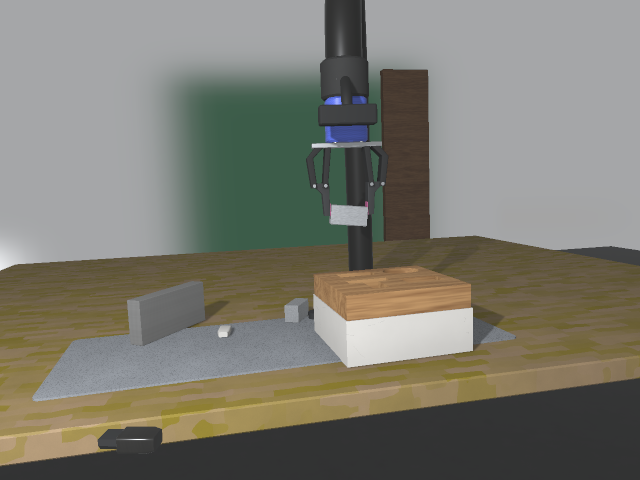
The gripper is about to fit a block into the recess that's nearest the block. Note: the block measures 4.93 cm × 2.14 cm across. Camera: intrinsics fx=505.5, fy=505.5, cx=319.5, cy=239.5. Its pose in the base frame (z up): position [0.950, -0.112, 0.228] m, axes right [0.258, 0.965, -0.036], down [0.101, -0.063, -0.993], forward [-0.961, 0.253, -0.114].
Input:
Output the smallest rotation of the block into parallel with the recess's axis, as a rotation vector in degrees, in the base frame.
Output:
[6, 0, 0]
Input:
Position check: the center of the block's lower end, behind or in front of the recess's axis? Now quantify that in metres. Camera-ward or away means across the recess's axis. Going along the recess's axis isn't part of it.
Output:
Unclear from this view: probably between 0.0130 m in front and 0.0170 m behind. I'd look again from closer, or from another side.
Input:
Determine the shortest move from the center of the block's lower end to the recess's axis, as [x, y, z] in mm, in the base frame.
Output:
[13.2, 6.0, 0.0]
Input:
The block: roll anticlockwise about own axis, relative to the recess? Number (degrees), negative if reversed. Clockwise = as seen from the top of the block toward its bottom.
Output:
-11
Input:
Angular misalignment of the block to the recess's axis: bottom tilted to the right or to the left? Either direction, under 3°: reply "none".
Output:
left
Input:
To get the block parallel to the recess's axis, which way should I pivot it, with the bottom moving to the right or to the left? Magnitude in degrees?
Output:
right, 6°
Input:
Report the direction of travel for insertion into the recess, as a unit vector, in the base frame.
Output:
[0.00, 0.00, -1.00]
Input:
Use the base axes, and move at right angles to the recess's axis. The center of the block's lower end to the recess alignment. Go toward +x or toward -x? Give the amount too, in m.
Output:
Hard to tell from this view: somewhere between 0.0040 m +x and 0.0200 m +x. I'd look again from closer, or from another side.
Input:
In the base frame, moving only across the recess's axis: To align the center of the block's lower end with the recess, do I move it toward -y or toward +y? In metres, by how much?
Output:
+y, 0.0060 m
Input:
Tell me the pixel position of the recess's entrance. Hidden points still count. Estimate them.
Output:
(356, 274)
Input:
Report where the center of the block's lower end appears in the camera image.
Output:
(347, 224)
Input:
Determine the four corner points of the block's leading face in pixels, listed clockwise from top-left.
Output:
(329, 223), (363, 225), (365, 226), (331, 224)
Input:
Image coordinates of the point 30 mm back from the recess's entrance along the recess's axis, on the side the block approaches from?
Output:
(355, 252)
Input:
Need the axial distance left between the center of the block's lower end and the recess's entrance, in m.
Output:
0.0671 m
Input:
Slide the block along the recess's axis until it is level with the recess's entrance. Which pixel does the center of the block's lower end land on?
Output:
(348, 273)
